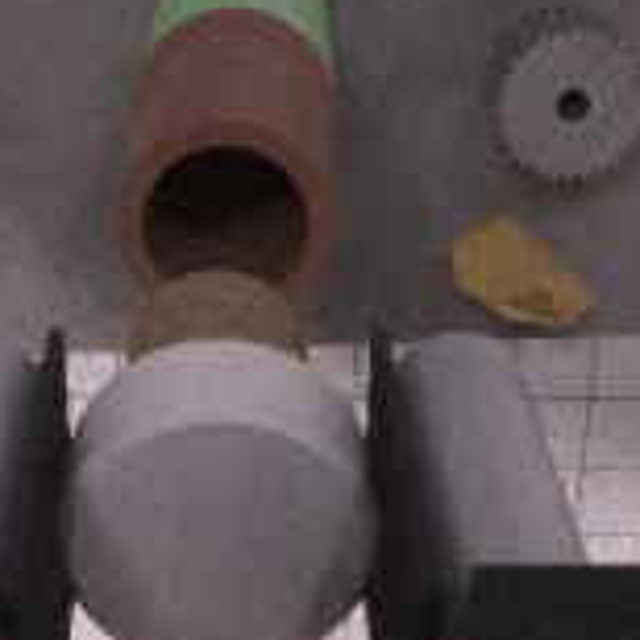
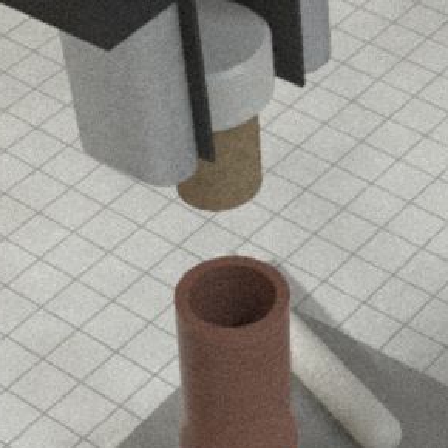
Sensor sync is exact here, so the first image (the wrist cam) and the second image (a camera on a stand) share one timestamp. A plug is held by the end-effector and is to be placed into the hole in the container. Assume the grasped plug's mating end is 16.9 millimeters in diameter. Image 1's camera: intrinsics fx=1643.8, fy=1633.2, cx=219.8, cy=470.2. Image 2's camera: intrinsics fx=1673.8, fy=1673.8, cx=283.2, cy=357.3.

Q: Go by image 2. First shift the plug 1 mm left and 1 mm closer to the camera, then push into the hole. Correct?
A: Not yet. That move goes the wrong way. Tilt the plug's back end 3° right, pivoting on its tip. Move the plug 1 mm right and 1 mm closer to the camera. Then slide it straight in.

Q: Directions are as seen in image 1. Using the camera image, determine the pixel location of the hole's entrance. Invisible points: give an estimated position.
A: (225, 226)

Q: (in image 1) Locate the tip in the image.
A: (217, 351)

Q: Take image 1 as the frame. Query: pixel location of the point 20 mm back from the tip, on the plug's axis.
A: (218, 464)

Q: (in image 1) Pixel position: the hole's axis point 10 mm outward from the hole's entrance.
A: (222, 260)

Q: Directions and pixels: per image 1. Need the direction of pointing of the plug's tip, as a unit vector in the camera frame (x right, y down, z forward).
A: [0.00, -0.51, 0.86]

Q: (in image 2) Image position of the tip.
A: (219, 182)

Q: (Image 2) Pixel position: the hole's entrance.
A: (232, 295)

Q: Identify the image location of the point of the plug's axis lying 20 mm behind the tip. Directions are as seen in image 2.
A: (208, 95)

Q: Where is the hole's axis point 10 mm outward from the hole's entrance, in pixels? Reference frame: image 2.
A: (230, 258)

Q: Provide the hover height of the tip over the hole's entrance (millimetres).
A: 28

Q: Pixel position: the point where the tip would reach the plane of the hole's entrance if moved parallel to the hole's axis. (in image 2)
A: (224, 291)

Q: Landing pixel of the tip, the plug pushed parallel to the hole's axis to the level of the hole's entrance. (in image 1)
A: (225, 243)
